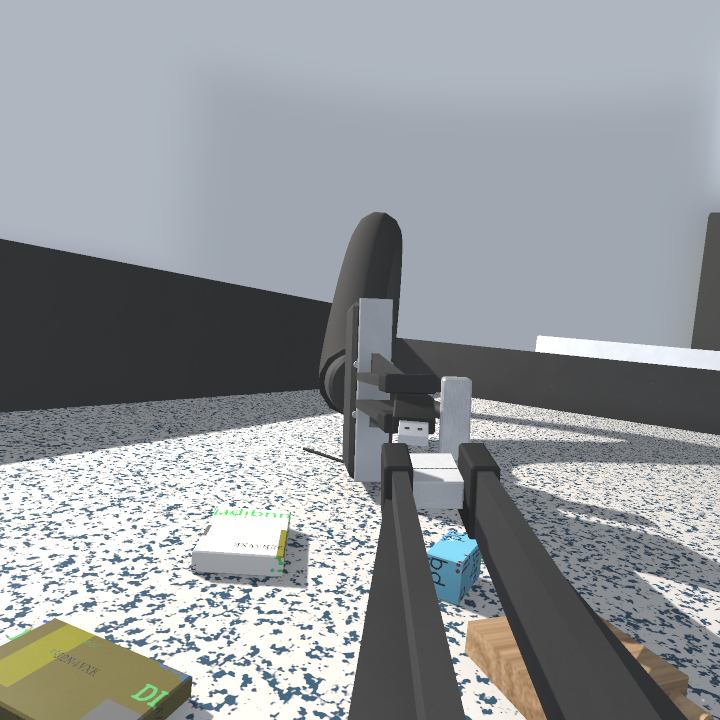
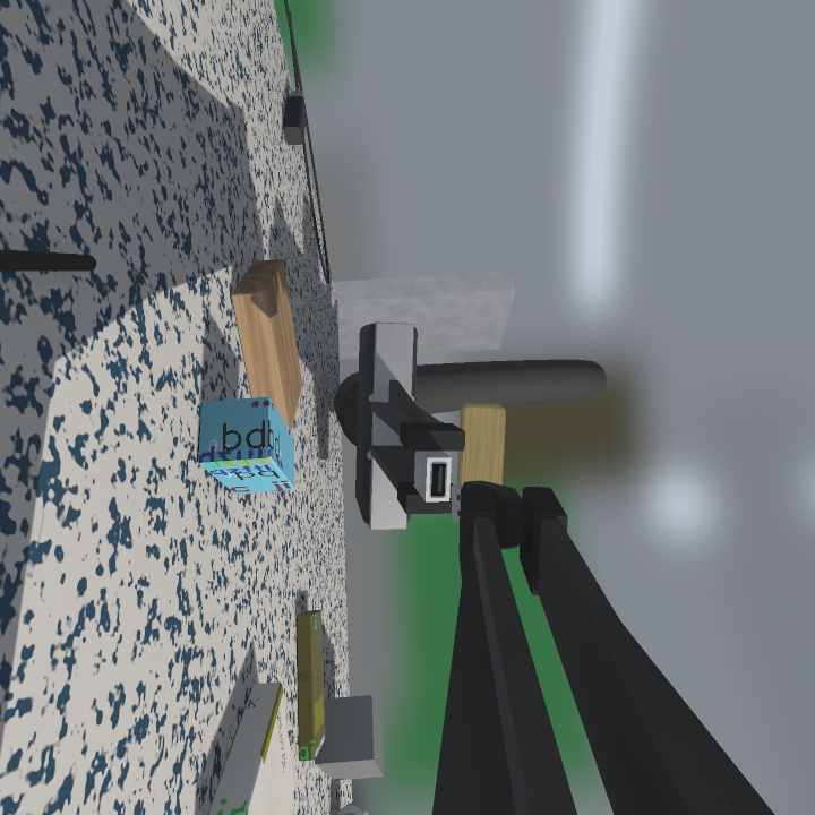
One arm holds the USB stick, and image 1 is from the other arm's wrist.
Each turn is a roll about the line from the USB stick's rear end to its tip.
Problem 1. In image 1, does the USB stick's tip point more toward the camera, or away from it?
toward
